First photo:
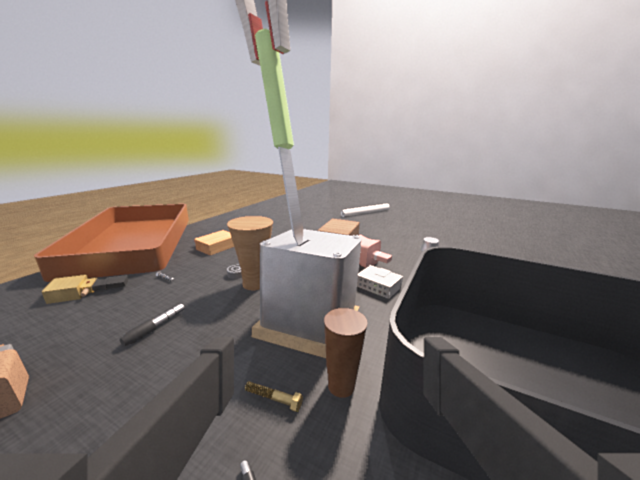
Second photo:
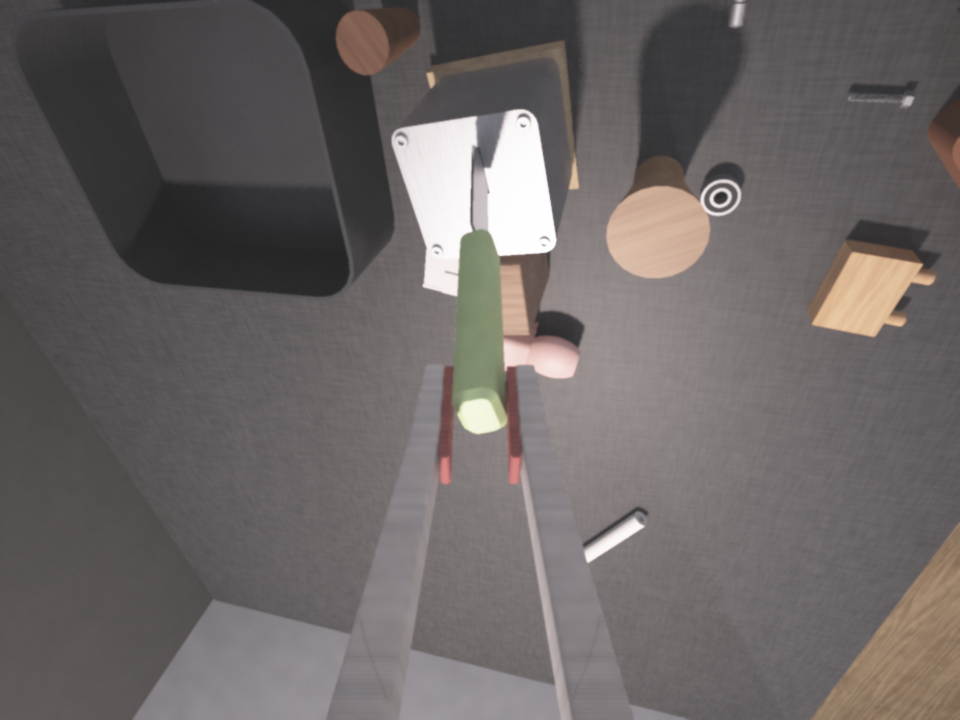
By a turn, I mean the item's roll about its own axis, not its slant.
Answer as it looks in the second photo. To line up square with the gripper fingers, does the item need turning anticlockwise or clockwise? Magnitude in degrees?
17 degrees clockwise
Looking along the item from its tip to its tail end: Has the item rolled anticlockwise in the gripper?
no
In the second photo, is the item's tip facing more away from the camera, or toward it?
away
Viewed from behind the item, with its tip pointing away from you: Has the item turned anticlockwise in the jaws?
yes
